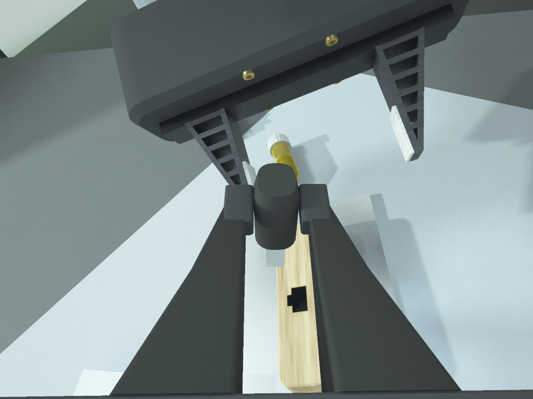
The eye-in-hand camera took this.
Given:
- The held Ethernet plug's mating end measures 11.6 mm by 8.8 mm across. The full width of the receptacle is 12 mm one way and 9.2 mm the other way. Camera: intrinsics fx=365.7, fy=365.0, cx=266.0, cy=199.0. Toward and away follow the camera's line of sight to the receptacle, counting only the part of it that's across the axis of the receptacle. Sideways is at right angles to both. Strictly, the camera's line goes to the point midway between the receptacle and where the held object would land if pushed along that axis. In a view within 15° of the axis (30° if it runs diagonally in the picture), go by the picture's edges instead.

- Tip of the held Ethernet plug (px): (274, 253)
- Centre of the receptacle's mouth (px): (299, 299)
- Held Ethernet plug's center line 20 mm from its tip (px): (275, 221)
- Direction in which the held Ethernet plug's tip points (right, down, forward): [0.00, 0.65, 0.76]
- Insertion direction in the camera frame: [0.32, 0.62, 0.72]
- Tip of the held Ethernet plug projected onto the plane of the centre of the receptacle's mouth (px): (301, 298)
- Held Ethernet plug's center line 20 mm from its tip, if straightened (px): (256, 223)

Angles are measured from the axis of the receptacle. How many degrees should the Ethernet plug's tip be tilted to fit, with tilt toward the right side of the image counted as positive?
16.6°

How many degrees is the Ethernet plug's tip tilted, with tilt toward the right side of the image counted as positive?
-16.6°

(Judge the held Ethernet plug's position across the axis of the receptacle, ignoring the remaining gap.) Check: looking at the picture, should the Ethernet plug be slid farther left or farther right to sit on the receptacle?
Farther left

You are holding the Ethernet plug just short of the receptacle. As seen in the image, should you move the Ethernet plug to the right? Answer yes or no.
No

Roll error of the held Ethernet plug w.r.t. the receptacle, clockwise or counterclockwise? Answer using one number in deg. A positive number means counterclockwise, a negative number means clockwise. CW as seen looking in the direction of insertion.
+0.6
